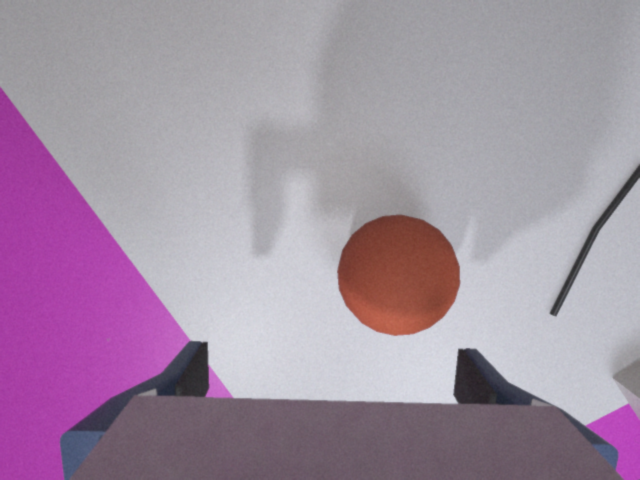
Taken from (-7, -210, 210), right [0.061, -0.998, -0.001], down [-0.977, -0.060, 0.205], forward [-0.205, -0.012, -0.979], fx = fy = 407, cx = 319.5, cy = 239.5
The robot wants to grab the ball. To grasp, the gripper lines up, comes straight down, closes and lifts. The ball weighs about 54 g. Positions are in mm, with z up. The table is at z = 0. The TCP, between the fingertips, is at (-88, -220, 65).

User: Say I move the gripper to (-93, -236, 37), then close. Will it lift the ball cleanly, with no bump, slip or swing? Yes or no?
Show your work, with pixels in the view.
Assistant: Open fingertips: (260, 345) and (468, 351)
Their height above the table: 37 mm
Way in: clear.
The fingers overlap it by 6 mm from their tips.
They only catch its edge, so the first finger pushes it aside.
Answer: No

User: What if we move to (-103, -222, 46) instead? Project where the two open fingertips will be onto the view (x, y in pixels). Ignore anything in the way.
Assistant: (225, 373) and (442, 379)

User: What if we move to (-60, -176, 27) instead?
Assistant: (136, 263) and (343, 269)

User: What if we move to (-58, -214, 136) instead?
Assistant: (88, 404) and (558, 416)

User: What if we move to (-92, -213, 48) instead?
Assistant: (204, 351) and (426, 357)
